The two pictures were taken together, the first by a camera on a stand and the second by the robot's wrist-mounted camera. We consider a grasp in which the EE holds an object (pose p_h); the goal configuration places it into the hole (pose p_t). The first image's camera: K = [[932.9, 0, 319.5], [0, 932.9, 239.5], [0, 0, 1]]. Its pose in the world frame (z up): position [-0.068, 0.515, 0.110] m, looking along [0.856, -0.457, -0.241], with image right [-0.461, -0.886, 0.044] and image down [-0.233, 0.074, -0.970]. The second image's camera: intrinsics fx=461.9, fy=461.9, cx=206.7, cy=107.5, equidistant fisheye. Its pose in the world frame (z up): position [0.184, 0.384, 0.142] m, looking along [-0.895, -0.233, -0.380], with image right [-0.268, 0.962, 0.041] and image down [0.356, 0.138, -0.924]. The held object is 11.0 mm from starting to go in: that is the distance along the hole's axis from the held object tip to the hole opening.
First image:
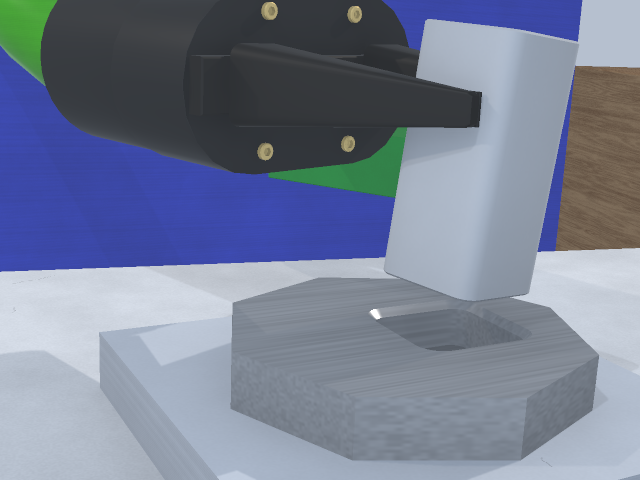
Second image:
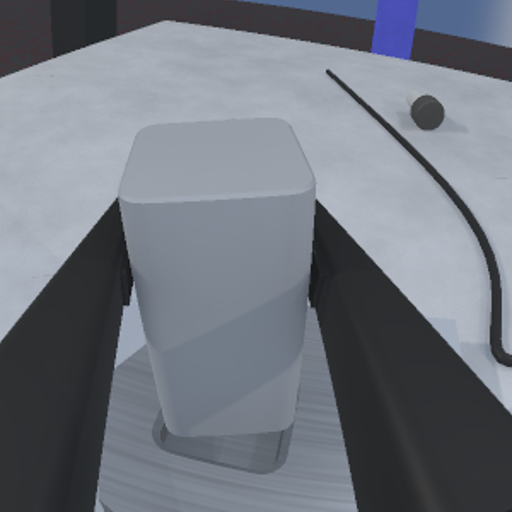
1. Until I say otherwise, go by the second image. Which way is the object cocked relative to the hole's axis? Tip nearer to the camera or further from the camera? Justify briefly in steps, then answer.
Tip at (228, 386)
50 mm back along its center line: (218, 222)
If it were straight, that would be at (247, 229)
The difference has a component of 5.2 px further from the camera
At about 3.35 px/mm, that's 5.2 / 3.35 = 1.6 mm
Its top leans asin(1.6 / 50) = 2° that way, so its tip points nearer to the camera
Answer: nearer
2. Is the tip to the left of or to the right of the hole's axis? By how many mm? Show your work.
Tip at (228, 386), hole at (229, 409)
Gap along the axis ≈ 11.0 mm
Pushed straight in, it lands at (225, 408)
Its miss has a component of 4.7 px to the left
Scale that way ≈ 3.86 px/mm
Offset = 4.7 / 3.86 = 1.2 mm
Answer: left, 1.2 mm
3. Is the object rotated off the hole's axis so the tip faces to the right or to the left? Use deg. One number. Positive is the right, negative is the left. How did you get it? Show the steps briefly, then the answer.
Tip at (228, 386)
50 mm back along its center line: (218, 222)
If it were straight, that would be at (247, 229)
The difference has a component of 29.7 px to the left
At about 5.63 px/mm, that's 29.7 / 5.63 = 5.3 mm
Its top leans asin(5.3 / 50) = 6° that way, so its tip points to the right
Answer: 6
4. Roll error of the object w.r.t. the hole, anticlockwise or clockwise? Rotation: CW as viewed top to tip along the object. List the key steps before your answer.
Across its tip, its midline runs from (170, 388) to (285, 381)
Matched to the hole, that would run from (173, 376) to (285, 394)
So it's rolled about 16° anticlockwise
Answer: anticlockwise
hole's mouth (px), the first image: (448, 323)
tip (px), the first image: (455, 282)
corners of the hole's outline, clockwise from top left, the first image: (368, 312), (461, 300), (531, 335), (432, 350)
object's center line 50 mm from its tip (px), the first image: (491, 88)
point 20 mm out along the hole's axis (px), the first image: (454, 249)
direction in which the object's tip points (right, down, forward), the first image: [-0.15, 0.97, 0.20]
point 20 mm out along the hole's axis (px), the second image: (235, 367)
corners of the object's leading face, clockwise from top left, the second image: (172, 347), (278, 341), (293, 428), (167, 435)
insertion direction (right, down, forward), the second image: [-0.04, 0.92, 0.38]
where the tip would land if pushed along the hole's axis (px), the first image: (452, 323)
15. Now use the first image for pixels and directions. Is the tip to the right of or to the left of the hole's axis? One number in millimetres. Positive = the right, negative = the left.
1.1
